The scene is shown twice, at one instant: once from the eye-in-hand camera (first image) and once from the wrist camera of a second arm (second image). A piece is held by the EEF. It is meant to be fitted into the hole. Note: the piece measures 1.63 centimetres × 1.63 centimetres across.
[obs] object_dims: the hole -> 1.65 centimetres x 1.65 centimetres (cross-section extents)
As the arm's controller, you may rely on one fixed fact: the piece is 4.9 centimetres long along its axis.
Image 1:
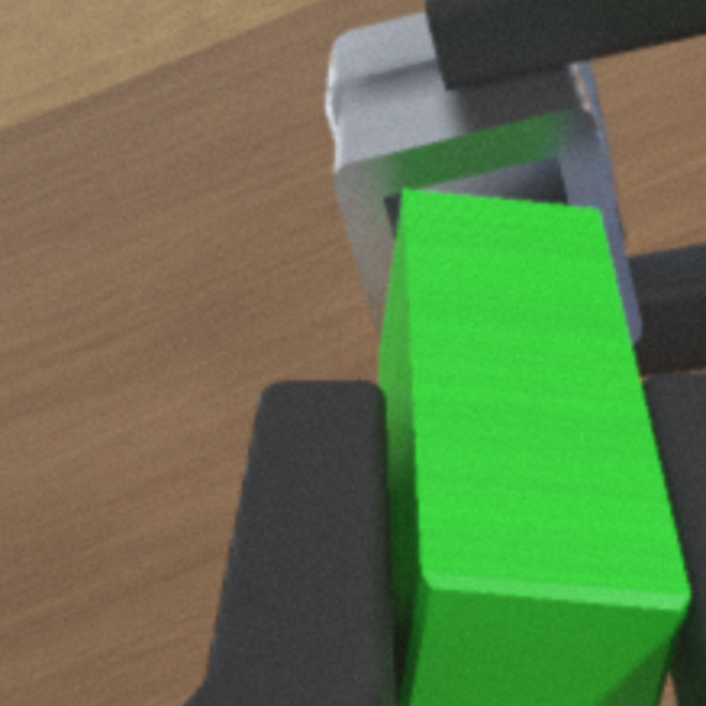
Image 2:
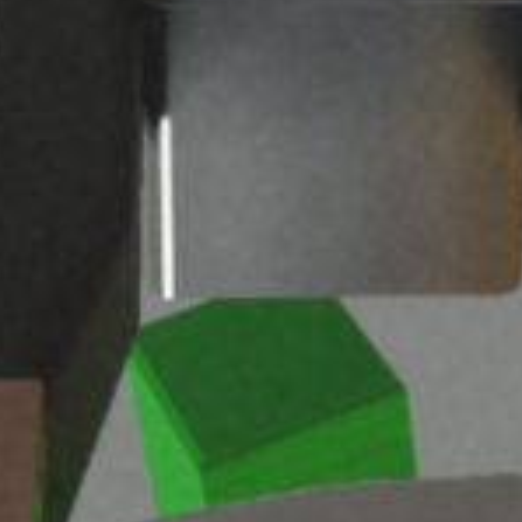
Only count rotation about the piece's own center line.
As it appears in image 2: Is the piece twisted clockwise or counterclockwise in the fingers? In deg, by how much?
counterclockwise, 8°

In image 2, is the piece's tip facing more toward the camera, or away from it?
toward

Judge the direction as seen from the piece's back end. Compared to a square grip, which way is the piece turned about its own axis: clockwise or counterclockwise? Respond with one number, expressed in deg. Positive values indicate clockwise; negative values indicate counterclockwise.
8

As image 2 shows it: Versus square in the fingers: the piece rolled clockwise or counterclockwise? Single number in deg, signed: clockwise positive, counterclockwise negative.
-8

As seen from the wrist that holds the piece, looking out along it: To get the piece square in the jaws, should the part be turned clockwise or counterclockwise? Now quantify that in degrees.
counterclockwise, 8°
